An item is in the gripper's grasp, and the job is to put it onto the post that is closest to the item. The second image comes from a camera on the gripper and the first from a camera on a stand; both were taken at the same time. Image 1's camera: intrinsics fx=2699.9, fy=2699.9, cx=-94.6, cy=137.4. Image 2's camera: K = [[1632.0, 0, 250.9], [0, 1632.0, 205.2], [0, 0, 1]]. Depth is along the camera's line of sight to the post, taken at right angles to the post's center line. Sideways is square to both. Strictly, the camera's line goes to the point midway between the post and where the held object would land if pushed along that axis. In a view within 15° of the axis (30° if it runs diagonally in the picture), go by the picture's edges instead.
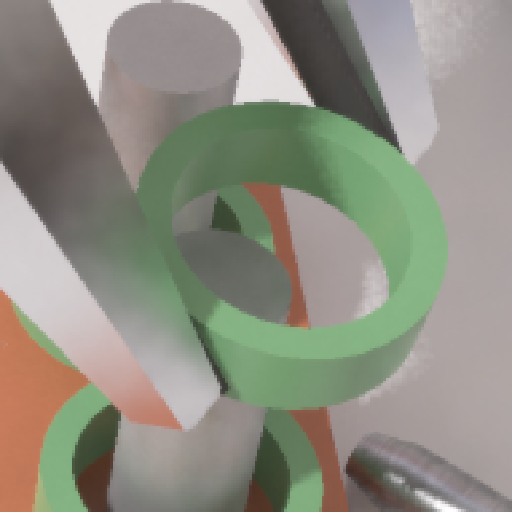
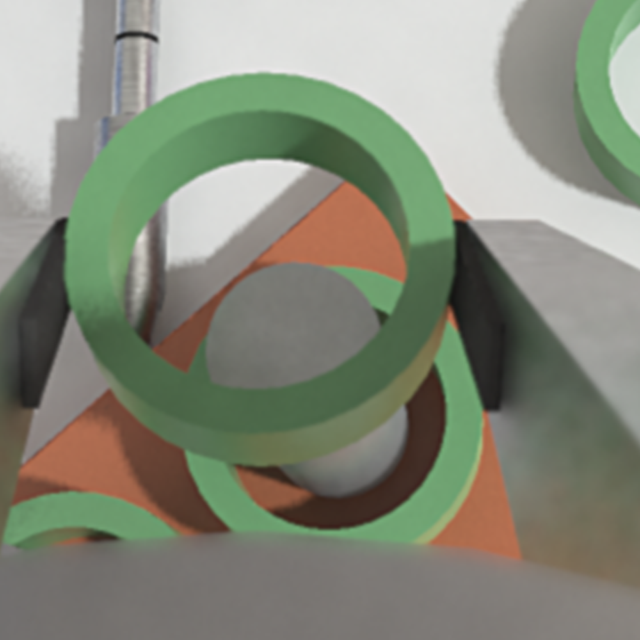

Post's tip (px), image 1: (217, 283)
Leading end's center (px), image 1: (272, 279)
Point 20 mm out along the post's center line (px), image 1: (239, 168)
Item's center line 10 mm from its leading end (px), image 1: (289, 231)
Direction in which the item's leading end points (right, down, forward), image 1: [-0.10, 0.61, 0.79]
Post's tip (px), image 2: (293, 348)
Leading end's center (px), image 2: (265, 287)
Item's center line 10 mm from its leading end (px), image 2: (258, 249)
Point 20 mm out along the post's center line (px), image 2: (267, 300)
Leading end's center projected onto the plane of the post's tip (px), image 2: (268, 293)
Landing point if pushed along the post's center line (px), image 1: (268, 294)

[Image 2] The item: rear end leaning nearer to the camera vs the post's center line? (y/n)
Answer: No

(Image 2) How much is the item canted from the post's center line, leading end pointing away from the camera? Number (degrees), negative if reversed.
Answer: -4

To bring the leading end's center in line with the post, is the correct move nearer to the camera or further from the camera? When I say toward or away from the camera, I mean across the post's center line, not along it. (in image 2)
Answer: Nearer

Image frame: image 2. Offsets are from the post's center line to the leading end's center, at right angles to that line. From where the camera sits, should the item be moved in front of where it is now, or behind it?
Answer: in front

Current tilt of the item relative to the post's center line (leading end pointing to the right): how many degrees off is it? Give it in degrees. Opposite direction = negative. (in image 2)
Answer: -7

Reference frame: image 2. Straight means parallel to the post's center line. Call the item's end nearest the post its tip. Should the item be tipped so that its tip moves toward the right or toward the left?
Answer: Its tip should move toward the right.

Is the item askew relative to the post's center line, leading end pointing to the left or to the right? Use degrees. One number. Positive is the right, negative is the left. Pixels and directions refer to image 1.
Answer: -5

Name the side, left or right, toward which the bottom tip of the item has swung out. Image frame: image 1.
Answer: left

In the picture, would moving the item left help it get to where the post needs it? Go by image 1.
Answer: Yes

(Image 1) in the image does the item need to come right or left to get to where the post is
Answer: left

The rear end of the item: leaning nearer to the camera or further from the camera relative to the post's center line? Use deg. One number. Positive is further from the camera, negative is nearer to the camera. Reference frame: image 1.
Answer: -7

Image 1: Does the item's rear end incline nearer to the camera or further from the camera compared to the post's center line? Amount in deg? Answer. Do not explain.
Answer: 7 degrees nearer
